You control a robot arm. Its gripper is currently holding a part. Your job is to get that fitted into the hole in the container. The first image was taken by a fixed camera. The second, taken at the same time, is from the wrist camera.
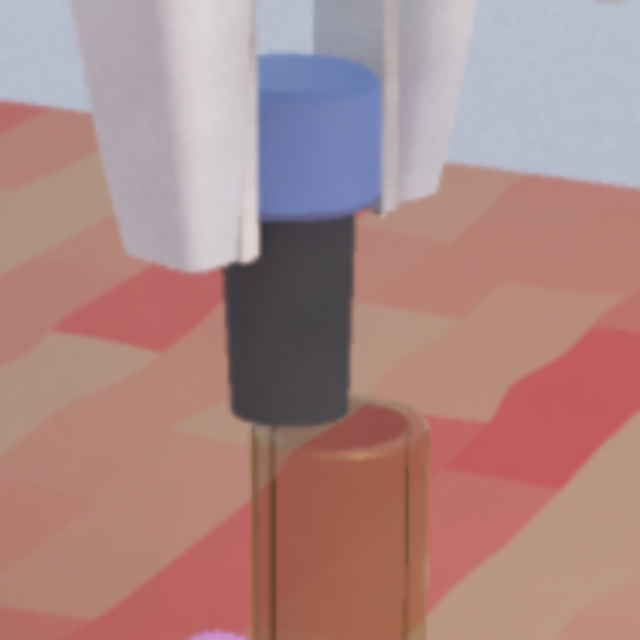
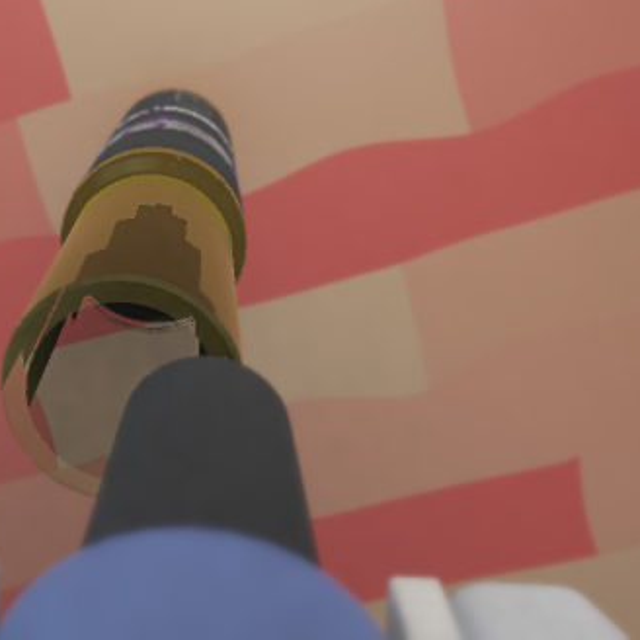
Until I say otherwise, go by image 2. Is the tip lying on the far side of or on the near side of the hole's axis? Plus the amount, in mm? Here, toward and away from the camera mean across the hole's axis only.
Far side, 0.8 mm
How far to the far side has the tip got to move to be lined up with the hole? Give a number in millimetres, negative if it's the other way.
-0.8
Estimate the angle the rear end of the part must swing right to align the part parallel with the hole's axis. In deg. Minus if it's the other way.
1
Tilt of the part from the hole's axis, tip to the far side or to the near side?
Near side
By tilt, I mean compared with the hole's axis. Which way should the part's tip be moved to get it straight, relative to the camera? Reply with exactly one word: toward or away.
away
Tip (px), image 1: (289, 409)
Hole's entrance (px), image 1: (340, 423)
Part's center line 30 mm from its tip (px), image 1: (286, 111)
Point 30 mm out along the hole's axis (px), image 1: (341, 134)
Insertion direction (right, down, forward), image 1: [-0.03, 0.89, 0.45]
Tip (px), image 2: (205, 434)
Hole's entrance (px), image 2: (121, 393)
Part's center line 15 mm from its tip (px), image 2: (197, 590)
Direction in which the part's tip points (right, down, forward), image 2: [0.08, -0.24, 0.97]
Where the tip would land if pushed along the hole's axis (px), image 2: (205, 413)
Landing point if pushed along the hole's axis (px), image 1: (289, 436)
